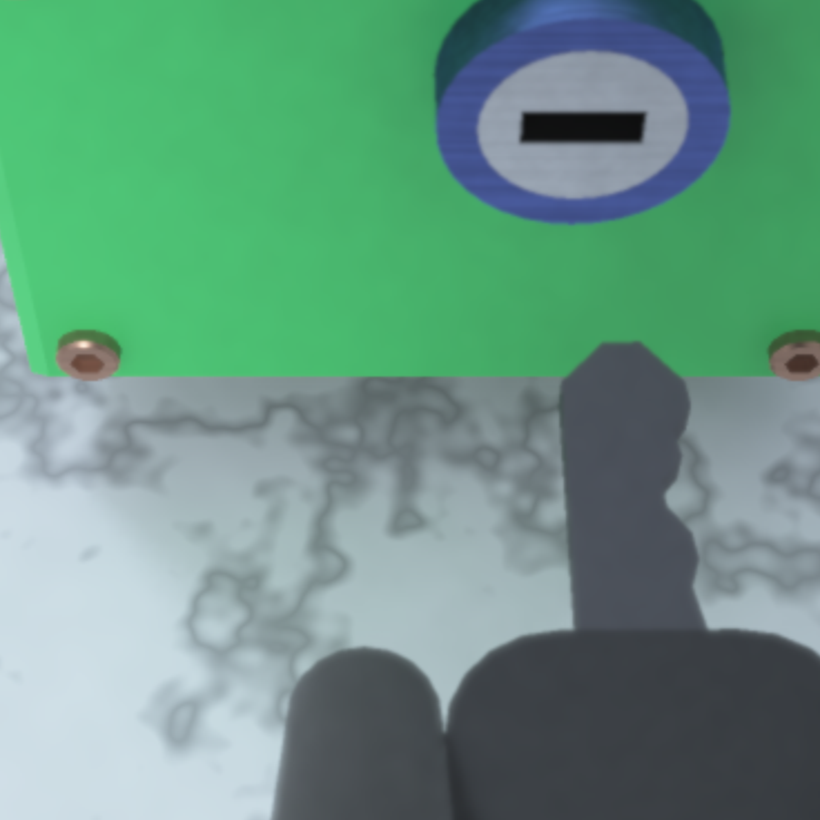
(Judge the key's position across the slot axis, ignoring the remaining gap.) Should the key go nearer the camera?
Yes
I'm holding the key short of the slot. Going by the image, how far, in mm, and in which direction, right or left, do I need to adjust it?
1 mm, left
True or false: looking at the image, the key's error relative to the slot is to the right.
True
